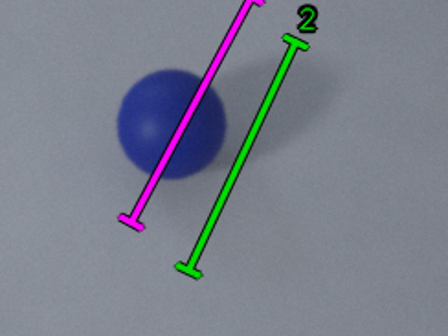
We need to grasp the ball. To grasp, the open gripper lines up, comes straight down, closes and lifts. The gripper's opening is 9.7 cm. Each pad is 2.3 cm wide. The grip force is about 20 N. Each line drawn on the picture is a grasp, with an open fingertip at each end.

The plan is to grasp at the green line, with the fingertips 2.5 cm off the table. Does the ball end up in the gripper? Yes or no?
No
